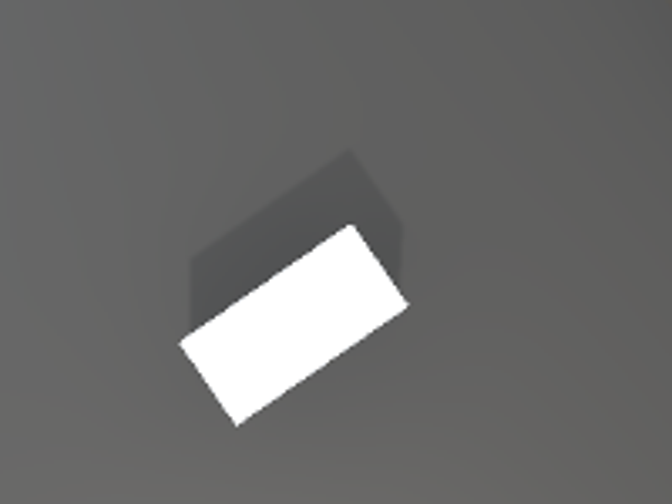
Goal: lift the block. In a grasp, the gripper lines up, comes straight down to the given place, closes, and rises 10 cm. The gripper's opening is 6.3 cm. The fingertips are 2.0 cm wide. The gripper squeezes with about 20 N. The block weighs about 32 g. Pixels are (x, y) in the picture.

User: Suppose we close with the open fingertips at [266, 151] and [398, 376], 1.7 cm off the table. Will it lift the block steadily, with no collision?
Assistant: Yes.
